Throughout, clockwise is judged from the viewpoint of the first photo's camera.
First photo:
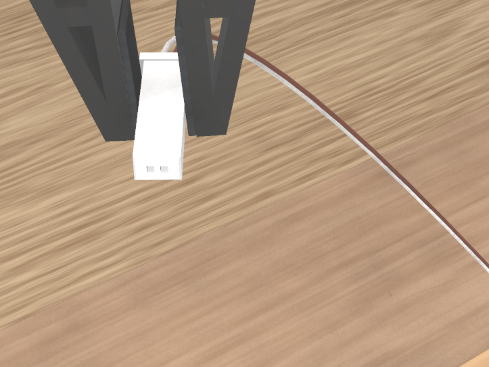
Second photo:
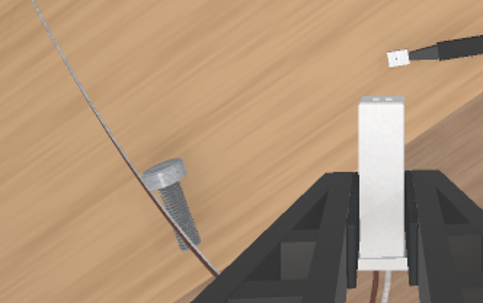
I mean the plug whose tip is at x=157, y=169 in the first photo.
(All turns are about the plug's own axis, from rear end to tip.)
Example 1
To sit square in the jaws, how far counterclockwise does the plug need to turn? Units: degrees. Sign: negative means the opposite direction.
4
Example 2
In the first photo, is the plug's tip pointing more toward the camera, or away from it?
toward
